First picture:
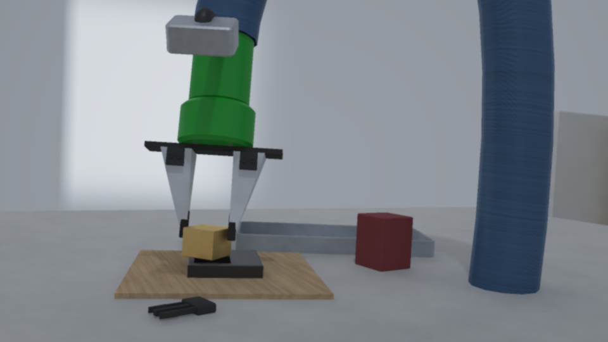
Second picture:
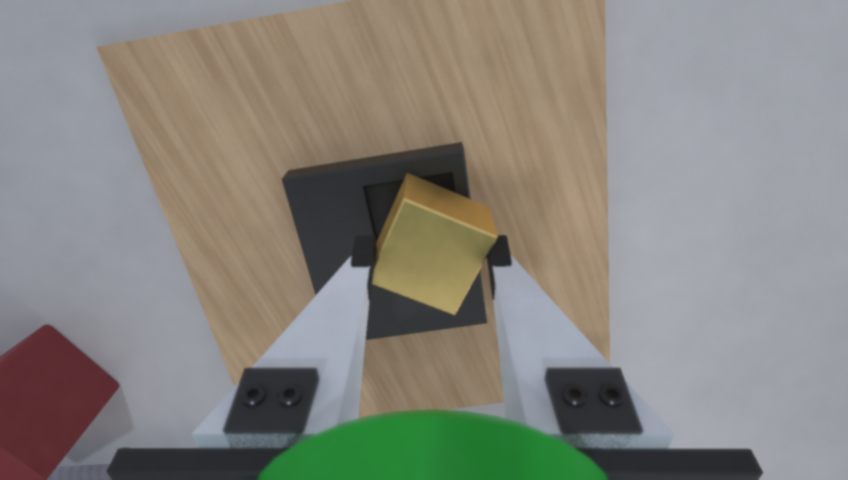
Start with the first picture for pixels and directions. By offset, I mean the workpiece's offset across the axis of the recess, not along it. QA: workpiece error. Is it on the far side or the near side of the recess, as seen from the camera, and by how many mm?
Far side, 2.6 mm
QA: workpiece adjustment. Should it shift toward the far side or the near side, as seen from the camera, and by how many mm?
Near side, 2.6 mm
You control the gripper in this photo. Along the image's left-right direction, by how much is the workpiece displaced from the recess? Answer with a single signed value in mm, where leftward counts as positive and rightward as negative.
+5.7 mm
